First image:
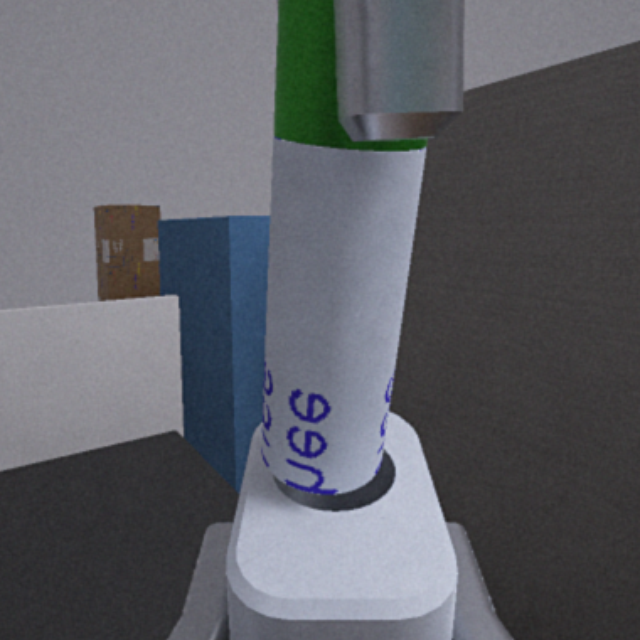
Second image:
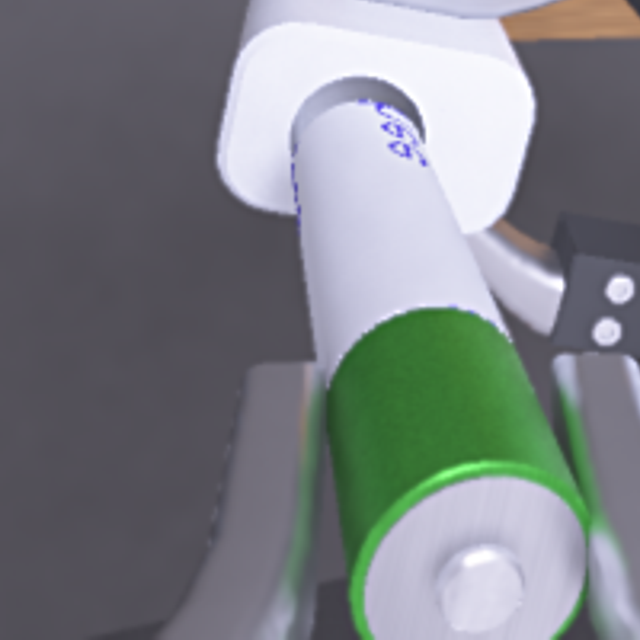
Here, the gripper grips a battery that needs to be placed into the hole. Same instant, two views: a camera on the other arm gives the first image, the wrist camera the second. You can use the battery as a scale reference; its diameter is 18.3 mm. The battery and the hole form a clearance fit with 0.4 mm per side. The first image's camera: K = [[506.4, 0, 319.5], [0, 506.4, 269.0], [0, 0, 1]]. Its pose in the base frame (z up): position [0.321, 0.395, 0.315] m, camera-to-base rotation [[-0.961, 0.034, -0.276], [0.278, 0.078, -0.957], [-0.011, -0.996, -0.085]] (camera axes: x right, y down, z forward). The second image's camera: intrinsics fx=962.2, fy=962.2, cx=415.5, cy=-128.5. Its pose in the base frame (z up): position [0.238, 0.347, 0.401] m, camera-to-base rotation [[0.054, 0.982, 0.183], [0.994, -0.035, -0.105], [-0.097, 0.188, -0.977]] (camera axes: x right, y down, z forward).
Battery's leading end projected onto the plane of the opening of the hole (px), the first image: (321, 468)
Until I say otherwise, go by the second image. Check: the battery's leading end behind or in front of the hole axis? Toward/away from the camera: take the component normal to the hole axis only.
Behind
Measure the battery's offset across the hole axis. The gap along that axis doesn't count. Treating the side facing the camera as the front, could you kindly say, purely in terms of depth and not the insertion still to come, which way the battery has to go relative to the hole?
Toward the front
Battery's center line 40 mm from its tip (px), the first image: (344, 190)
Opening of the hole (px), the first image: (333, 466)
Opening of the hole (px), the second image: (357, 138)
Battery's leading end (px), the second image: (358, 163)
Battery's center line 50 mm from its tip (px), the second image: (434, 427)
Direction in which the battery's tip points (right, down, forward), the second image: [-0.19, -0.17, 0.97]
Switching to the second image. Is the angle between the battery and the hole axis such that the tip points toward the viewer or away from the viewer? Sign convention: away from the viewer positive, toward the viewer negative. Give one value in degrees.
3
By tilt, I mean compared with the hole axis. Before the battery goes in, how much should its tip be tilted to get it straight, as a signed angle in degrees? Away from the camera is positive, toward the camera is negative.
-3°
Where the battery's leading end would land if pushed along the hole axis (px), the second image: (357, 151)
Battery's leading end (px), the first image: (321, 450)
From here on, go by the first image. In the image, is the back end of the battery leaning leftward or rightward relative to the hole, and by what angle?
Rightward, 4°
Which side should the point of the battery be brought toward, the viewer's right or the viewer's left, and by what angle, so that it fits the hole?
The viewer's right, 4°
